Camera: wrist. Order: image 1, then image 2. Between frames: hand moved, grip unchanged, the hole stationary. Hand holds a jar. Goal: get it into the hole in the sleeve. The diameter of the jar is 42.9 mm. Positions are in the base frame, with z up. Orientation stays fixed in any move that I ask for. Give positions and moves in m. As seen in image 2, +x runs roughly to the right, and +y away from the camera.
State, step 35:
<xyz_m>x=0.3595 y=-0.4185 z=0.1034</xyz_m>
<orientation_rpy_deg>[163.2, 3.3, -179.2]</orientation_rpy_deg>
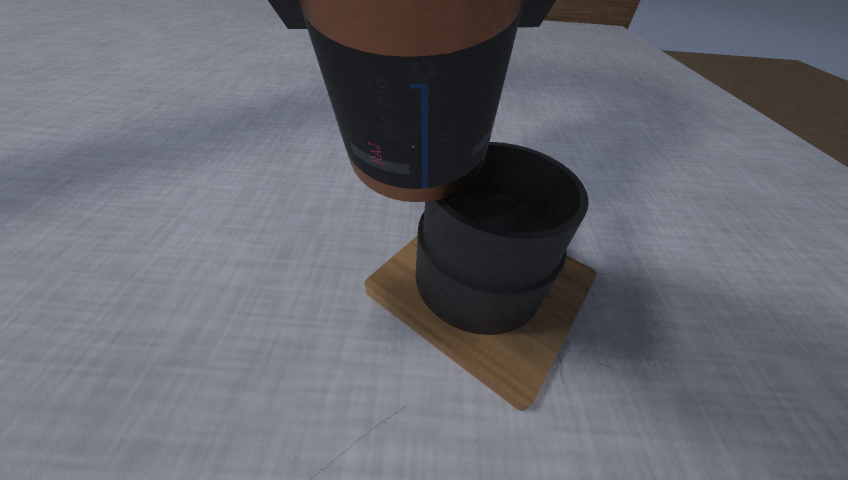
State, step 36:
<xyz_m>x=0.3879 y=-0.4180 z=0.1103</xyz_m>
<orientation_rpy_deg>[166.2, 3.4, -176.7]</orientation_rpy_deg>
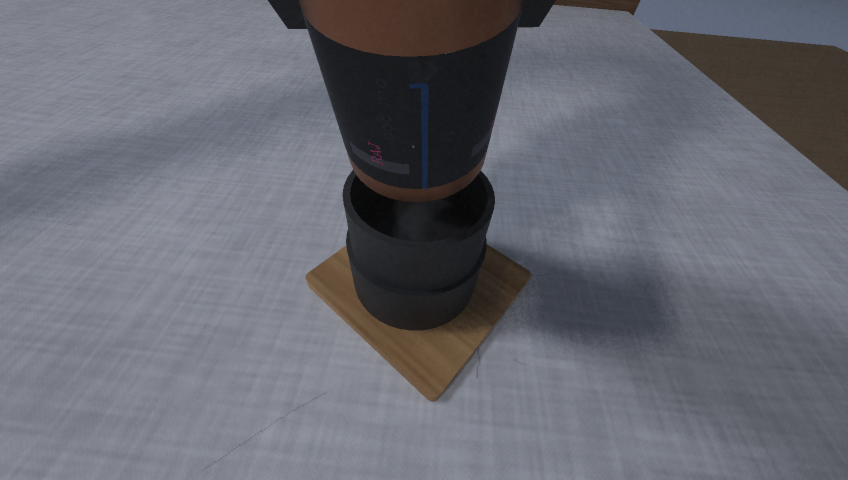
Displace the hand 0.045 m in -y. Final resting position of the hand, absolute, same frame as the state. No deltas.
x=0.3879 y=-0.4630 z=0.1103
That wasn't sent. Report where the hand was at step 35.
x=0.3595 y=-0.4185 z=0.1034
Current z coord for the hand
0.1103
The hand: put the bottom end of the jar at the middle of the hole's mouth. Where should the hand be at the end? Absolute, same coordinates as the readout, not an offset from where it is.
x=0.3893 y=-0.4201 z=0.0956
